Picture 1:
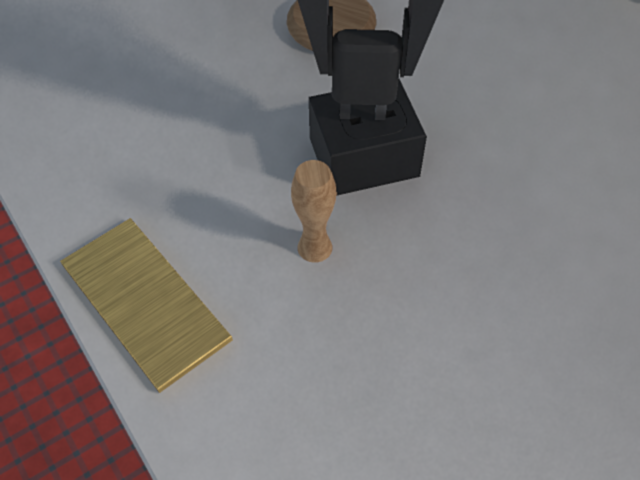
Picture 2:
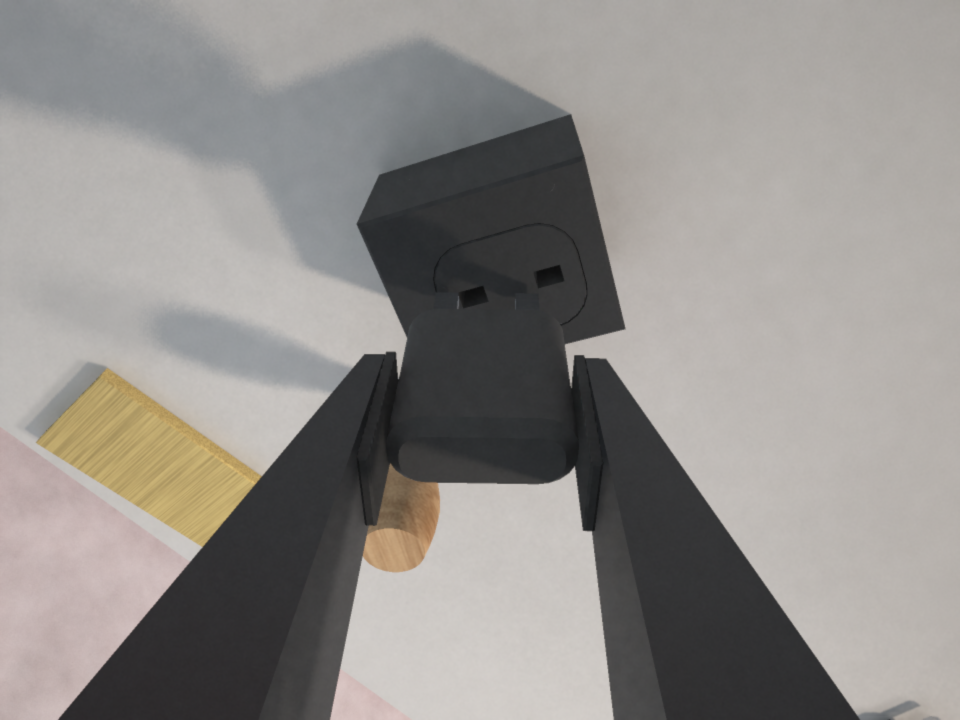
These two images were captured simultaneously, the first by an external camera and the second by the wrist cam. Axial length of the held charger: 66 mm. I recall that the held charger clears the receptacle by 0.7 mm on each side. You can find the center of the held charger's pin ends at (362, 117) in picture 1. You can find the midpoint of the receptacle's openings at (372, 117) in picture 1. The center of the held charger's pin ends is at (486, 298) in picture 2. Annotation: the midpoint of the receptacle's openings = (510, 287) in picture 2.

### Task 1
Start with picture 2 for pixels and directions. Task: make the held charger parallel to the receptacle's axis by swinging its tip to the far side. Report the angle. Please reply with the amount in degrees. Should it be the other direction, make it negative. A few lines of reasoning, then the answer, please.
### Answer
If it were straight, the held charger would be seen about 29° from end-on
It's seen about 30° from end-on
Its rear end leans 30 - 29 = 1° to the far side, so its tip points to the near side
So: 1

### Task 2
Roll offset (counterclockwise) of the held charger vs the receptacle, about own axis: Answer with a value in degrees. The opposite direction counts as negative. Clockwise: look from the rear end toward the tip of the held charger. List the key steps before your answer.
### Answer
Across its tip, its midline runs from (436, 297) to (537, 298)
Matched to the receptacle, that would run from (439, 311) to (536, 285)
So it's rolled about 18° clockwise
So: -18

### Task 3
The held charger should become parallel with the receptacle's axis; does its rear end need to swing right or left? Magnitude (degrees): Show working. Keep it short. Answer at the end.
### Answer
Tip at (486, 298)
50 mm back along its center line: (483, 411)
If it were straight, that would be at (482, 408)
The difference has a component of 1.3 px right
At about 4.58 px/mm, that's 1.3 / 4.58 = 0.3 mm
Its rear end leans asin(0.3 / 50) = 0° that way
So: 0°

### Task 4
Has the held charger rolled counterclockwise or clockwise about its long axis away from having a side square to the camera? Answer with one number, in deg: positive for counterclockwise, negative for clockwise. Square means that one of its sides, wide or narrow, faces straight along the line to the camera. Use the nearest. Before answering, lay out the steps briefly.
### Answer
Across its tip, its midline runs from (436, 297) to (537, 298)
Square to the camera, that would run from (436, 296) to (537, 299)
So it's rolled about 1° counterclockwise
So: 1

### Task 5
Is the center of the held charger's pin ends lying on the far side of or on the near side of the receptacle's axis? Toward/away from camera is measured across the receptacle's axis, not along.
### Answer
Far side

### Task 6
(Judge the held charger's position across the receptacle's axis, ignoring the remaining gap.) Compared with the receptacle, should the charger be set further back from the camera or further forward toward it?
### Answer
Further forward

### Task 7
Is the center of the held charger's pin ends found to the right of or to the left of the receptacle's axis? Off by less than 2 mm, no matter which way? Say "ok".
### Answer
Left
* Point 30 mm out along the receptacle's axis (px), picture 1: (375, 82)
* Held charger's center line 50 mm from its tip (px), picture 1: (366, 58)
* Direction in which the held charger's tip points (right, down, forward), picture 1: [0.00, 0.54, 0.84]
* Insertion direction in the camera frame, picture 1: [0.01, 0.55, 0.83]
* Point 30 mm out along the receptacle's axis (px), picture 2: (511, 344)
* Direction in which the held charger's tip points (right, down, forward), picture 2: [0.02, -0.57, 0.82]
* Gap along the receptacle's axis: 2.3 mm
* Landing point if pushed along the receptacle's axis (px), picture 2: (487, 294)
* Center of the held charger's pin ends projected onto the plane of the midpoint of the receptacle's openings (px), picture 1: (362, 120)
